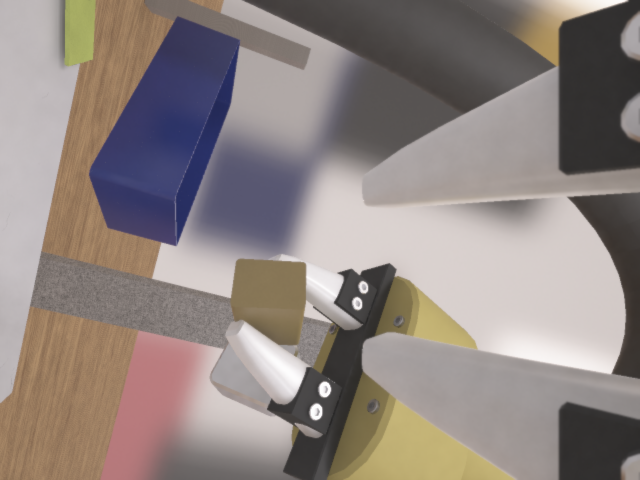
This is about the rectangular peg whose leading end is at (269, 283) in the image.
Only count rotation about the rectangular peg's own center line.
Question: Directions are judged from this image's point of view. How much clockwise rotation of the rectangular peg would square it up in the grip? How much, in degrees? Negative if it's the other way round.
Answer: +22

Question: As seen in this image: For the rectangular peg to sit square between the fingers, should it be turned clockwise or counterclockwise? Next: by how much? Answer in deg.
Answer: clockwise, 22°
